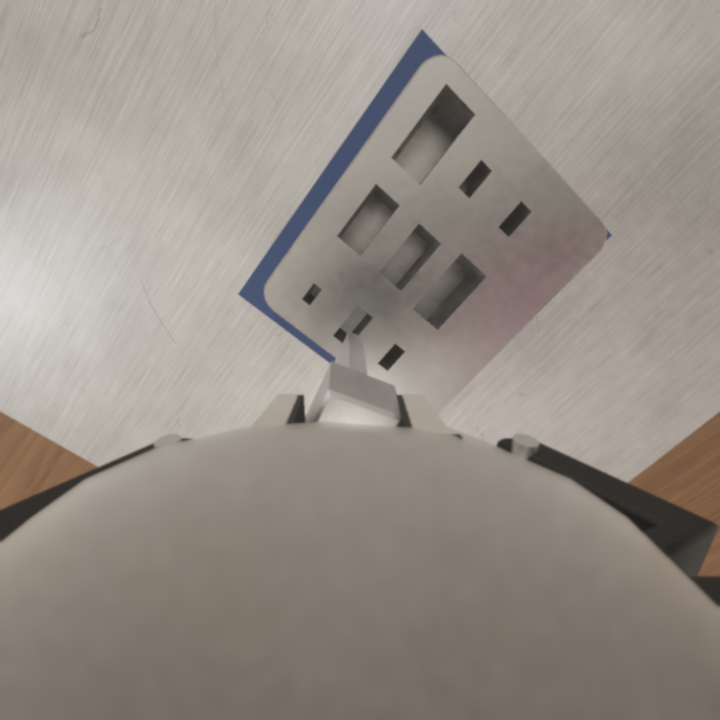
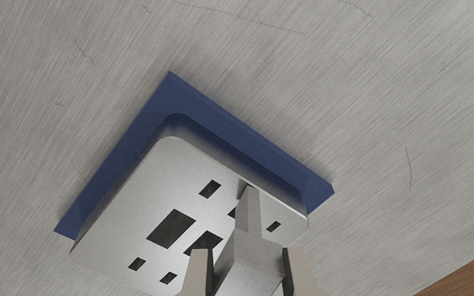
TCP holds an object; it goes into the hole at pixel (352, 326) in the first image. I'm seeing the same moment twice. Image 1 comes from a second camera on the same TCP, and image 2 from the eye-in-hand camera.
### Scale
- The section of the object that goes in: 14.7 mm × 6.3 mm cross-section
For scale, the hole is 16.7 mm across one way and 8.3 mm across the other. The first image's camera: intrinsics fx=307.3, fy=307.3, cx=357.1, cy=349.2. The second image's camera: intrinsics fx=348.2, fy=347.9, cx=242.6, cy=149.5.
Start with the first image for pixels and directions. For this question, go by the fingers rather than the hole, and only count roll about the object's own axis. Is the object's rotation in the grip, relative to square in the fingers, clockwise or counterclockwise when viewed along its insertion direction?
Clockwise
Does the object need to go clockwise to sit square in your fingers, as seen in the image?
No
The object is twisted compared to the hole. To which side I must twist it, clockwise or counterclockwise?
Clockwise
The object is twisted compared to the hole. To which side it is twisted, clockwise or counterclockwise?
Counterclockwise
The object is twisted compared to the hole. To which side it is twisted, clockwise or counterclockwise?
Counterclockwise
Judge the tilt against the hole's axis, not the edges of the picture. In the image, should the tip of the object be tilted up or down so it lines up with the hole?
down
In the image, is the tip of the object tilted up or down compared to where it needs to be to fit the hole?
up
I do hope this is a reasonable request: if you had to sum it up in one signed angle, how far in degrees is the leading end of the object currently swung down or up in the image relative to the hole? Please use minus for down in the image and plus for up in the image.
+7°
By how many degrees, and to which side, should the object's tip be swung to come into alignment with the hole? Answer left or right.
2 degrees, right
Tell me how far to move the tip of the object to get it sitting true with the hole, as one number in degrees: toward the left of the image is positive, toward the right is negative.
-2°
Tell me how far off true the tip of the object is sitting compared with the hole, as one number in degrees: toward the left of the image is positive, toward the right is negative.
2°
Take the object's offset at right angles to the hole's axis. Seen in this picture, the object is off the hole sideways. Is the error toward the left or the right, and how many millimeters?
Toward the left, 1.9 mm
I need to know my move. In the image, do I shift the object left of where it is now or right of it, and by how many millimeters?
Right of it, 1.9 mm
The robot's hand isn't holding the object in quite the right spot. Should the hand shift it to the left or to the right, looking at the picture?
It should shift it to the right.
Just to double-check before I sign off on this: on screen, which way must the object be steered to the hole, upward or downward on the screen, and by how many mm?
Upward, 9.0 mm
